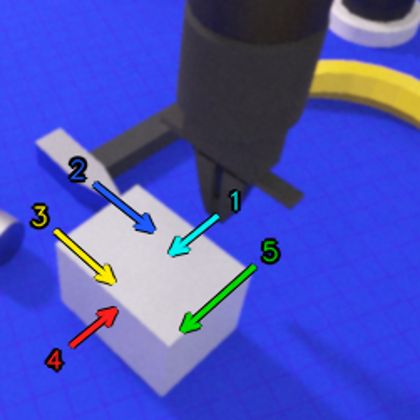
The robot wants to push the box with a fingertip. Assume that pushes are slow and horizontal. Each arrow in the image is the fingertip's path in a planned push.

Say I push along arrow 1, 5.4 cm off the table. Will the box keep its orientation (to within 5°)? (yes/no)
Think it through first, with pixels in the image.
The push goes from [216, 216] to [172, 252].
In the image, it goes mostly left.
The center of mass is at [149, 287]. Projected to the push's height, it's at [150, 269].
The push's line passes through the center of mass.
Pushing left, through the center of mass, slides it with almost no turn.
Answer: yes
